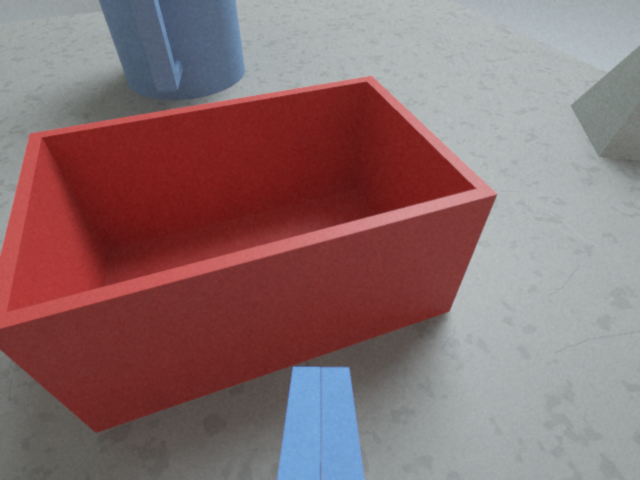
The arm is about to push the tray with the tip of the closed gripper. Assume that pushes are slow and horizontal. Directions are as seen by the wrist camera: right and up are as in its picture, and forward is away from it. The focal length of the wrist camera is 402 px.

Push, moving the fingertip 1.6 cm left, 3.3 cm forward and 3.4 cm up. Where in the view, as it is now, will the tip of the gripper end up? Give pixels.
(266, 243)

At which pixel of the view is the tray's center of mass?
(255, 240)

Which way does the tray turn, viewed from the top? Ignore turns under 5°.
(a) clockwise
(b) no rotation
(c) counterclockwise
b

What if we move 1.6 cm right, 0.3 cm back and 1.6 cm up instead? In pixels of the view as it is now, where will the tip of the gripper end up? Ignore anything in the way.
(398, 330)

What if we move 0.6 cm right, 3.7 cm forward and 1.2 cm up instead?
(340, 312)

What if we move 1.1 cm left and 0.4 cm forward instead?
(271, 393)

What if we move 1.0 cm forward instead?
(320, 384)
